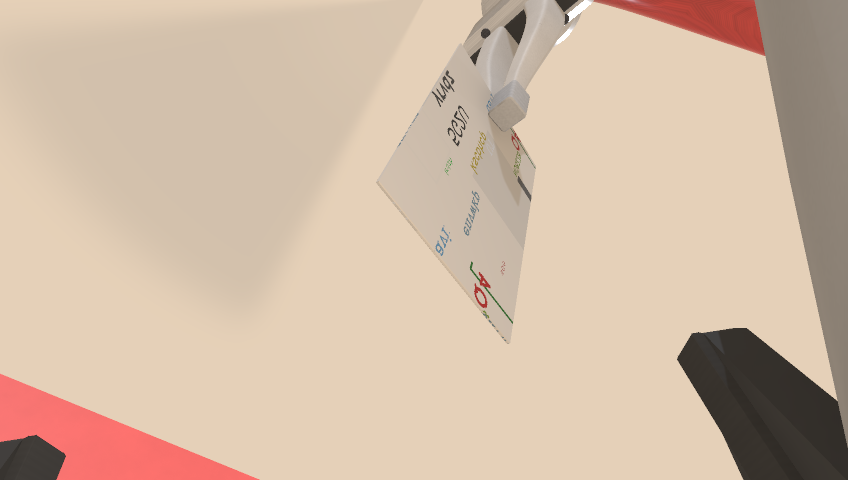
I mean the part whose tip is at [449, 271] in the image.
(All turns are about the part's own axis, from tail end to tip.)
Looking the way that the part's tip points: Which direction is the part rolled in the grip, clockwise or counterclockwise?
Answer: counterclockwise
